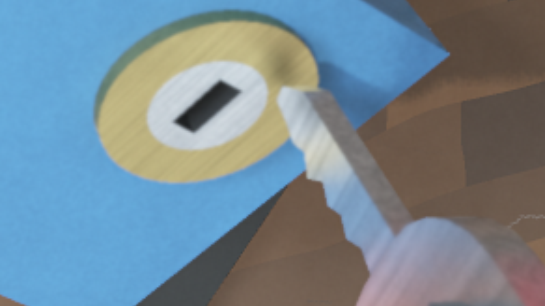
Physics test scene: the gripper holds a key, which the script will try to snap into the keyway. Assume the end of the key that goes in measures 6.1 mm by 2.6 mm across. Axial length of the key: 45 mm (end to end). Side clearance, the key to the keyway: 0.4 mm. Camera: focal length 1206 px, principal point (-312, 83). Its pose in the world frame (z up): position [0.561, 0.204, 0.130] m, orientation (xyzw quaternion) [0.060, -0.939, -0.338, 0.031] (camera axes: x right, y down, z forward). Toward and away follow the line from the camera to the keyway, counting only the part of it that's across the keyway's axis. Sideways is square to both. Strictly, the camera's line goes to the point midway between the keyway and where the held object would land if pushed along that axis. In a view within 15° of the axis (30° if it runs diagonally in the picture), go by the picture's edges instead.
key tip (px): (292, 92)
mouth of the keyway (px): (206, 106)
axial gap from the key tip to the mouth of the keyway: 1.5 mm
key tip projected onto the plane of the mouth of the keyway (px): (286, 83)

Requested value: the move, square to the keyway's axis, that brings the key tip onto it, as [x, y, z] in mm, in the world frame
[6.9, 4.0, 0.0]

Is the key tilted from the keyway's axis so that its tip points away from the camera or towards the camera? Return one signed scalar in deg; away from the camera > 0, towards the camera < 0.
-4

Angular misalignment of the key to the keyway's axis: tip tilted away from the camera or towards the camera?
towards

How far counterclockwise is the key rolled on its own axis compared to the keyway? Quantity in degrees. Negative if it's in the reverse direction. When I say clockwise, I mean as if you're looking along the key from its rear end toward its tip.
+30

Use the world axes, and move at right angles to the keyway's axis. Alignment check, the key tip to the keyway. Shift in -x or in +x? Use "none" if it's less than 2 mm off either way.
+x

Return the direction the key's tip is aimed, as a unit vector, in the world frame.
[0.04, -0.05, -1.00]

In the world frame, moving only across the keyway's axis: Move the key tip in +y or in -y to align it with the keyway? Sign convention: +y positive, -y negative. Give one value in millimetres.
+4.0
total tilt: 4°
